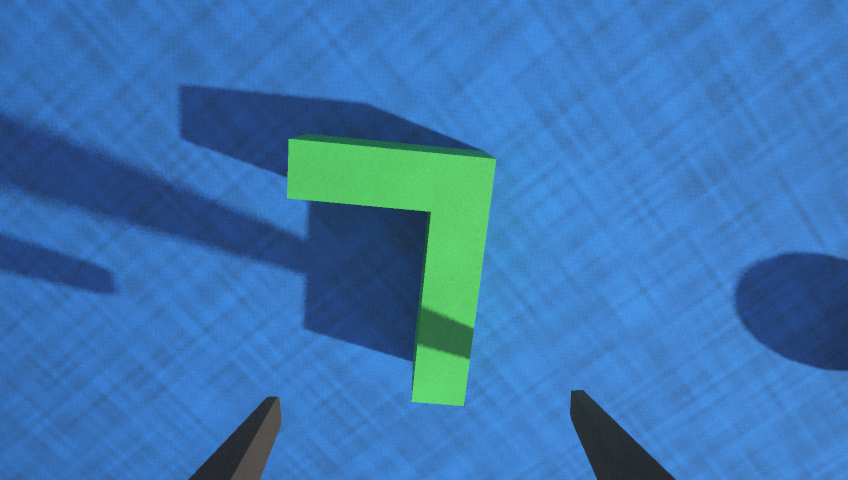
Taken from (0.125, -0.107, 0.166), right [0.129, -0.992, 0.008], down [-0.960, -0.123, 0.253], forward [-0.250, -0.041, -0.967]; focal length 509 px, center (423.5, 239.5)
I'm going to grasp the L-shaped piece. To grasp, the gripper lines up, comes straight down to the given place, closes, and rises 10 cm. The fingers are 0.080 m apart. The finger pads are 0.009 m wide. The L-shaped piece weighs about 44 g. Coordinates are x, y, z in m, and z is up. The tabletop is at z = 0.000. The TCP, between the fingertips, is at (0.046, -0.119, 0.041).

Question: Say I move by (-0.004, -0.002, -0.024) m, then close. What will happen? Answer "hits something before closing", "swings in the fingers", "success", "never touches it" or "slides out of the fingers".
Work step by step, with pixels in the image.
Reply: Open fingertips: (306, 378) and (554, 373)
Their height above the table: 0.018 m
Way in: clear.
The fingers overlap it by 0.008 m from their tips.
Width at the pads: 0.017 m
Once gripped, the pads press on it head-on.
Weight: about 44 g
Center of mass: (421, 239), 0.045 m horizontally from the middle of where it's gripped
The pads can hold that.
Answer: success
